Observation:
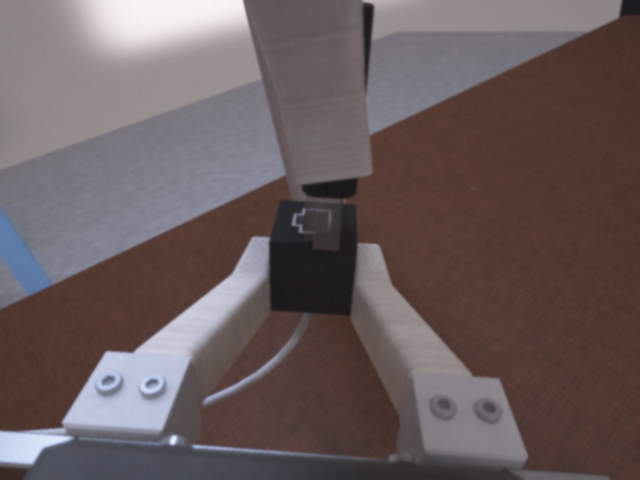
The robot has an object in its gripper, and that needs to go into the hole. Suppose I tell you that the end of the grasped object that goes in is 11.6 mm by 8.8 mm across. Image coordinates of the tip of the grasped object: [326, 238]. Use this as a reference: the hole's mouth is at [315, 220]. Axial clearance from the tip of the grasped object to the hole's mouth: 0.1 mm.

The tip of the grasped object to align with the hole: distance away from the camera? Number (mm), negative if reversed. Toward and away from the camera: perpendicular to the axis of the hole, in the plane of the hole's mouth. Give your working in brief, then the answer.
Tip at [326, 238], hole at [315, 220]
Gap along the axis ≈ 0.1 mm
Pushed straight in, it lands at [326, 238]
Its miss has a component of 17.1 px closer to the camera
Scale that way ≈ 1.91 px/mm
Offset = 17.1 / 1.91 = 9.0 mm
=> 9.0

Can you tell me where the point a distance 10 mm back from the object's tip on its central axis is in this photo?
[328, 204]

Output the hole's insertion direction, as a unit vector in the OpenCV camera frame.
[-0.04, 0.84, 0.54]

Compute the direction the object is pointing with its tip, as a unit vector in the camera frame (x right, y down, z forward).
[-0.04, 0.84, 0.54]

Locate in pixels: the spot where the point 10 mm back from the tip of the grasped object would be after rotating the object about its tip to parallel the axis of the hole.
[328, 204]

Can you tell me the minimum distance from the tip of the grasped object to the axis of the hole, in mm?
9.4
